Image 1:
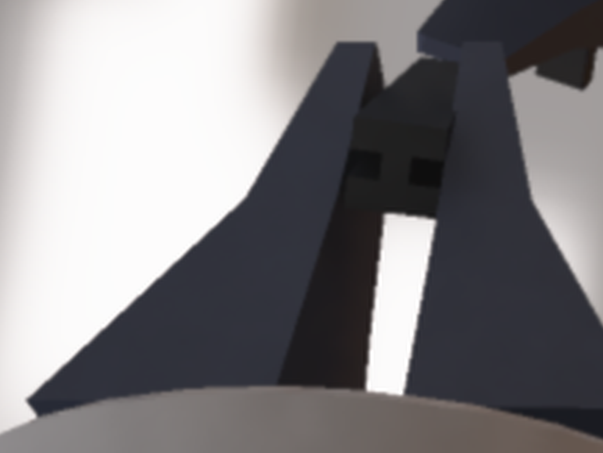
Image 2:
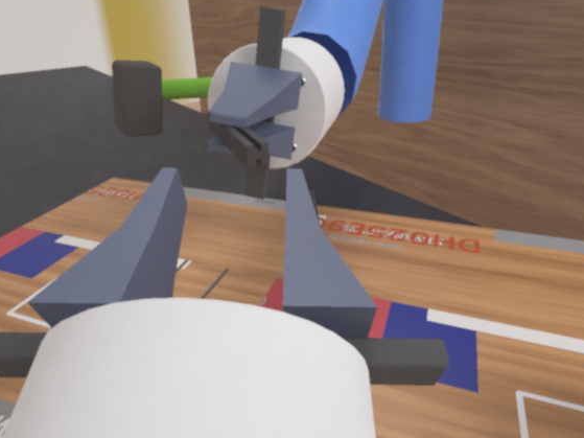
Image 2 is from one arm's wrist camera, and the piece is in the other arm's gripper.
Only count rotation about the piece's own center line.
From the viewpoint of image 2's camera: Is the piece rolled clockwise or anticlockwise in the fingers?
anticlockwise

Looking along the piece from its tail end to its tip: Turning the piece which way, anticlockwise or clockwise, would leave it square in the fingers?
anticlockwise

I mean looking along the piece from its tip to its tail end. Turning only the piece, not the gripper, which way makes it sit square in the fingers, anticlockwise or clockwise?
clockwise
